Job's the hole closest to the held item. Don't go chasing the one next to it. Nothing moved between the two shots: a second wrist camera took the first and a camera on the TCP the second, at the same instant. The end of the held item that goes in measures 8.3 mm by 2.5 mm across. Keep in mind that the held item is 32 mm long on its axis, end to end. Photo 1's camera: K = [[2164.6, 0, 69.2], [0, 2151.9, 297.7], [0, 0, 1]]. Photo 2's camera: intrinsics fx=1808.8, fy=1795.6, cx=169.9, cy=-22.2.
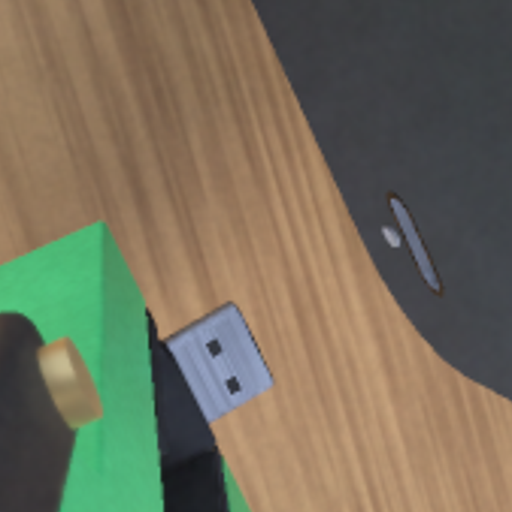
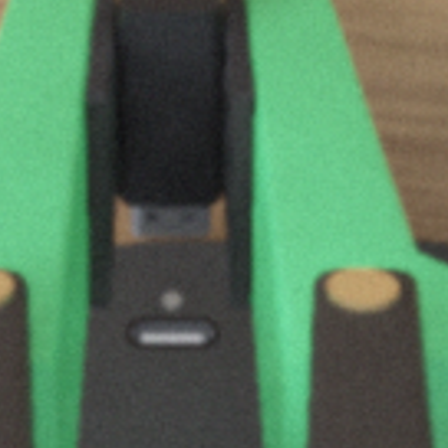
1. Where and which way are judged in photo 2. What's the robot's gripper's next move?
It's lined up and straight, so slide it straight in.
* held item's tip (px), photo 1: (253, 342)
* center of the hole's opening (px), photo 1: (415, 244)
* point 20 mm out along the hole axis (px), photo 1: (210, 364)
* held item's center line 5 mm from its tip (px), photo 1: (201, 373)
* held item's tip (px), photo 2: (170, 230)
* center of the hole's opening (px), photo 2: (172, 332)
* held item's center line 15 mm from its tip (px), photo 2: (170, 123)
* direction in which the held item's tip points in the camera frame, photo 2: [0.00, 0.78, 0.62]
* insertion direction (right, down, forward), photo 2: [0.00, 0.78, 0.62]
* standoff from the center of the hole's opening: 1.60 cm
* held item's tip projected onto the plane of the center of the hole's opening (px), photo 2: (170, 333)
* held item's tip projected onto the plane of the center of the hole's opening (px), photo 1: (417, 246)
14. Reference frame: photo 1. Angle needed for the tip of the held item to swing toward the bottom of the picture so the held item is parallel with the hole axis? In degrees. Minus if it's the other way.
0
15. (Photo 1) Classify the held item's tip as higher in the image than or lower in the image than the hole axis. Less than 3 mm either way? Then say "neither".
neither
